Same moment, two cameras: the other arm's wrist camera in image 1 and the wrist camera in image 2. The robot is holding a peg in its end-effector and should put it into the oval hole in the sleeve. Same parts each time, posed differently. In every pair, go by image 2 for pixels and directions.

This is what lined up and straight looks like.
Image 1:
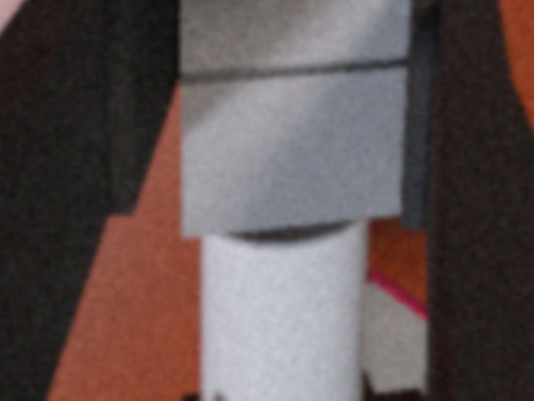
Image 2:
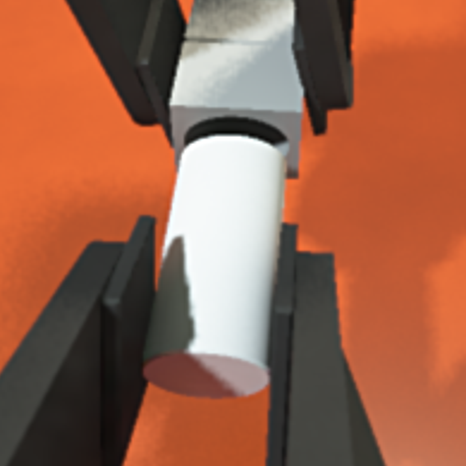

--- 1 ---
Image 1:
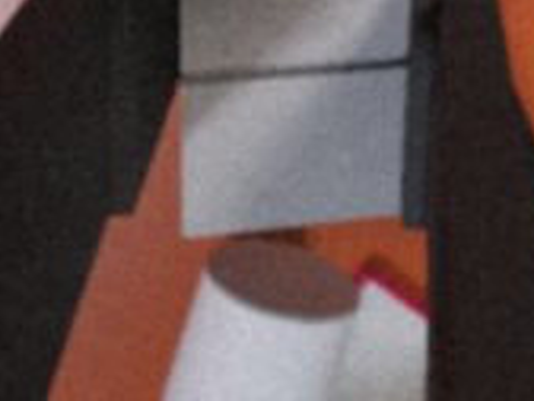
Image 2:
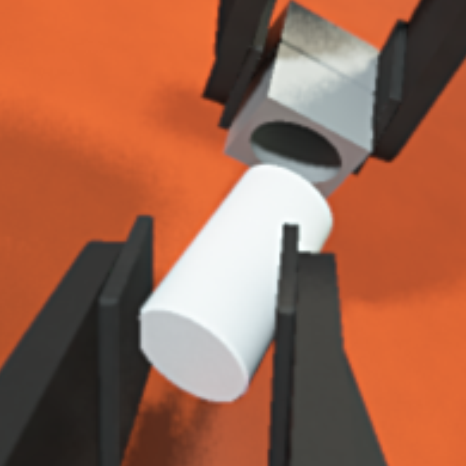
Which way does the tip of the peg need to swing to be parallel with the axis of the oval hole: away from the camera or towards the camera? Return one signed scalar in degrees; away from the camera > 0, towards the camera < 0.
-11
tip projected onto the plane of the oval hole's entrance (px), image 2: [296, 152]

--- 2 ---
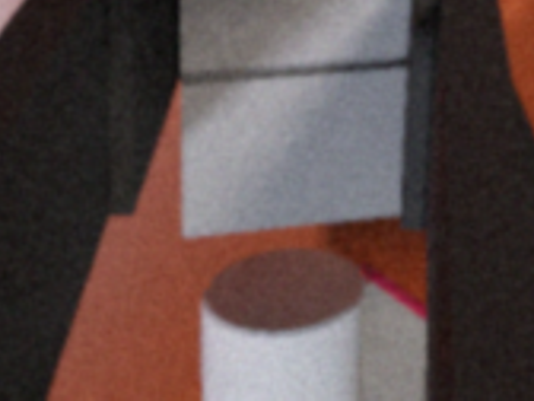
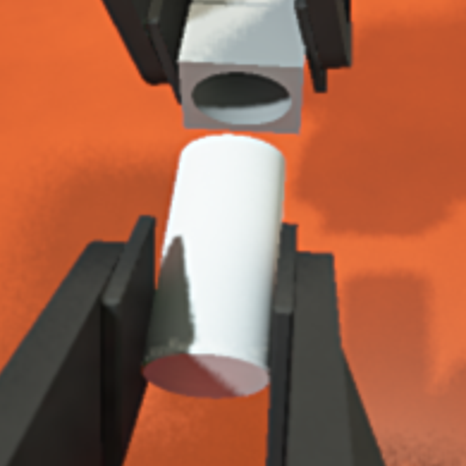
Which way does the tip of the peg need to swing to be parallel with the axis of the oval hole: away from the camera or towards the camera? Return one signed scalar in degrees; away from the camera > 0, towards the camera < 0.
0
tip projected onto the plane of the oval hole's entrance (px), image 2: [241, 99]
